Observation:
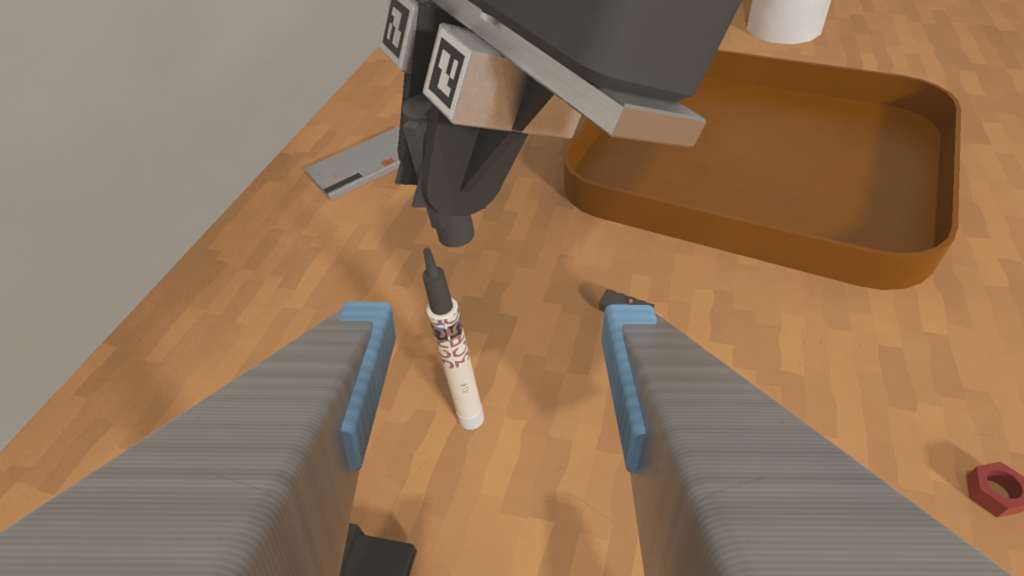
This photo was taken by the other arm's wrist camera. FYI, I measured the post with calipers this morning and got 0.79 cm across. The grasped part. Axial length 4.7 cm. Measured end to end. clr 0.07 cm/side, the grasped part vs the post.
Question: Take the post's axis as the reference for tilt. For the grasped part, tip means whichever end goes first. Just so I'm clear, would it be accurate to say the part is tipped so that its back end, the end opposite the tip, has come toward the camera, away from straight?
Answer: Yes
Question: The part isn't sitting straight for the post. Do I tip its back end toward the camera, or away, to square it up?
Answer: Away
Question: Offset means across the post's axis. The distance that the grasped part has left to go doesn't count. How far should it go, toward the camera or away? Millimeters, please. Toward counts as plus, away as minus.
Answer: +3.4 mm
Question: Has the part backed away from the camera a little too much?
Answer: Yes
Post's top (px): (426, 250)
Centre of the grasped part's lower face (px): (456, 235)
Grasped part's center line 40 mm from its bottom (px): (430, 127)
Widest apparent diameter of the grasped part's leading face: 37 px
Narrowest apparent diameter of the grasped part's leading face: 25 px
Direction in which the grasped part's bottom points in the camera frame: [0.10, 0.66, 0.75]
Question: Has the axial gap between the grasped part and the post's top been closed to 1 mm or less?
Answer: Yes
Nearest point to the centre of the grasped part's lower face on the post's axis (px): (426, 249)
